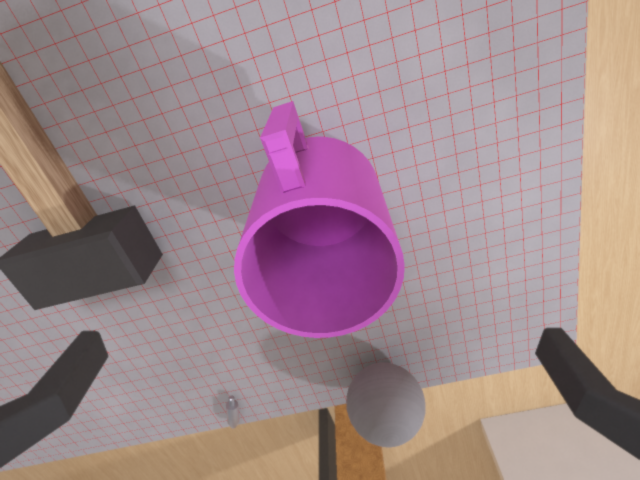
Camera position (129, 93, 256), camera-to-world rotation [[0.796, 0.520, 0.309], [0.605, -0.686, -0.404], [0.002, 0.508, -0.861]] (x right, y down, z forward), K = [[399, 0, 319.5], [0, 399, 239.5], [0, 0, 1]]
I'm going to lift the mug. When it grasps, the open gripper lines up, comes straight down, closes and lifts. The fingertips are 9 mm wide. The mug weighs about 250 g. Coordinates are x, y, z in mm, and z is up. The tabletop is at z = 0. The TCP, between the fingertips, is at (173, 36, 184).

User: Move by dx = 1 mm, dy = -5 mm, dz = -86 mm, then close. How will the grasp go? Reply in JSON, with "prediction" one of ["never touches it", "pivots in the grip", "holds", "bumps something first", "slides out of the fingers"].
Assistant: {"prediction": "never touches it"}

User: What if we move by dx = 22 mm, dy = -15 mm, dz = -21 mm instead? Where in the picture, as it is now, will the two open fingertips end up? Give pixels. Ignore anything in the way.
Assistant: (182, 354) and (512, 351)
